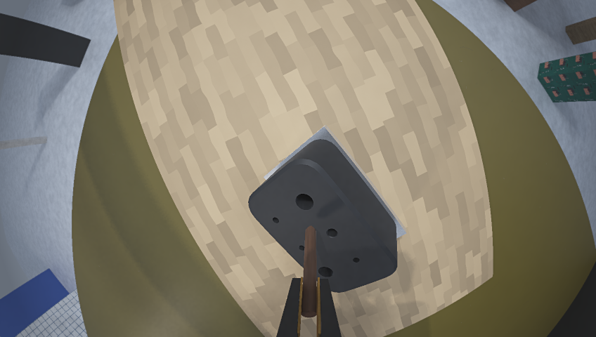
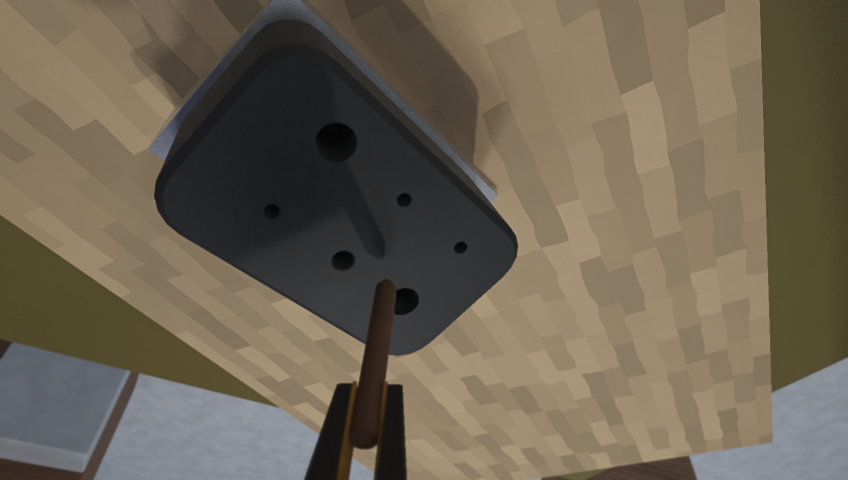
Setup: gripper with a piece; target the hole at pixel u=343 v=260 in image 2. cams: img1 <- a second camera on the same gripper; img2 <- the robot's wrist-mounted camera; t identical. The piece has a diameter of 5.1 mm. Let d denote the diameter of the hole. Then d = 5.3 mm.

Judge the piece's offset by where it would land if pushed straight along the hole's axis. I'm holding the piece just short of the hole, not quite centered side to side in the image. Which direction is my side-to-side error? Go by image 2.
Rightward.
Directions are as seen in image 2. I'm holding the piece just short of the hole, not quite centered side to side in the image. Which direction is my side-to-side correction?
Leftward.
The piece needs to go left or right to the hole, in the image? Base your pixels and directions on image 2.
Left
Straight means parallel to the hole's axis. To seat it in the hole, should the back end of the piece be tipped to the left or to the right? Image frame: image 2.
right
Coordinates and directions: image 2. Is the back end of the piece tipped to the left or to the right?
left
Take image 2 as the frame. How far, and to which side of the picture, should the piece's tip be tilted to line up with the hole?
15° to the left
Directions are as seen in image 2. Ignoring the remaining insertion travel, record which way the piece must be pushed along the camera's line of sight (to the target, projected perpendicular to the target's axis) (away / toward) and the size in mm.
Toward, 6.6 mm
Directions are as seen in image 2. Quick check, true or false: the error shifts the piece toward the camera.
False
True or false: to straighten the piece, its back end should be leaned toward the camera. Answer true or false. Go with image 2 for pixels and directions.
false
